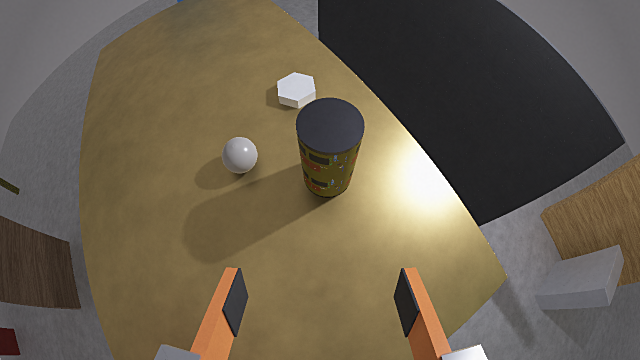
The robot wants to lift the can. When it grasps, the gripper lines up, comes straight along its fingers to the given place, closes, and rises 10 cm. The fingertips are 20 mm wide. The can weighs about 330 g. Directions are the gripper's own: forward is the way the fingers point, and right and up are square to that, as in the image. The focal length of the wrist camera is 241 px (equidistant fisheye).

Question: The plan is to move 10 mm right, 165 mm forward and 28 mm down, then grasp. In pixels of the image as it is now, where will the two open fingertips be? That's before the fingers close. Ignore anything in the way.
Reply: [297, 191] and [361, 191]

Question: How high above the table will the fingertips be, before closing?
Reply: 58 mm

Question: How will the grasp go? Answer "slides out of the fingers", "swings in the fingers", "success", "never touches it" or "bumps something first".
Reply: never touches it

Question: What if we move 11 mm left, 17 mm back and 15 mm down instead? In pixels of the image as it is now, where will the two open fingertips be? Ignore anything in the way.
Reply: [222, 326] and [375, 331]

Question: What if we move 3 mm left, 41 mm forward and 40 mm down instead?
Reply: [265, 280] and [368, 280]

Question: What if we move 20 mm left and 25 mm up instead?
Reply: [192, 237] and [359, 242]

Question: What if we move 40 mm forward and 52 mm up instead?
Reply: [252, 150] and [390, 150]
